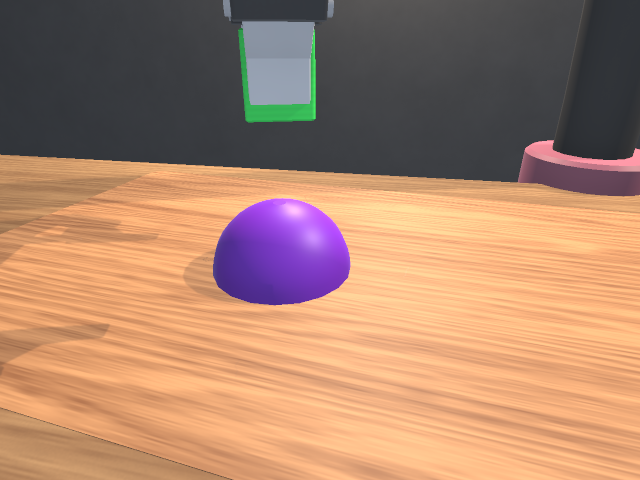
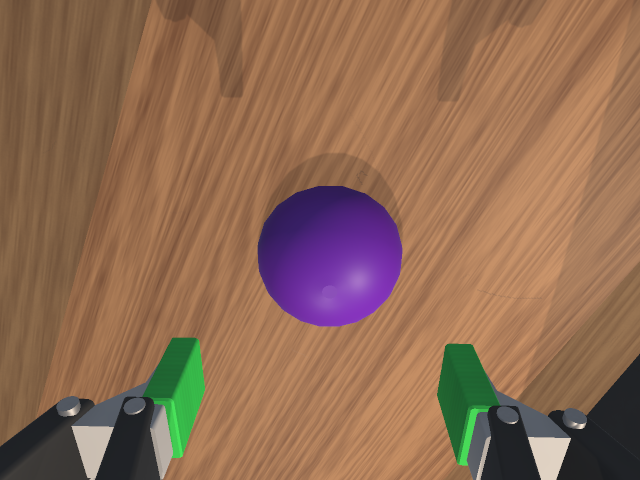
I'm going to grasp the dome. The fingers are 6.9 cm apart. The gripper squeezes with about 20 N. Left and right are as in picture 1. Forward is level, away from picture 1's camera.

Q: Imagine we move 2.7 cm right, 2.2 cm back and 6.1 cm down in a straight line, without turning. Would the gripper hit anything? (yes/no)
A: yes
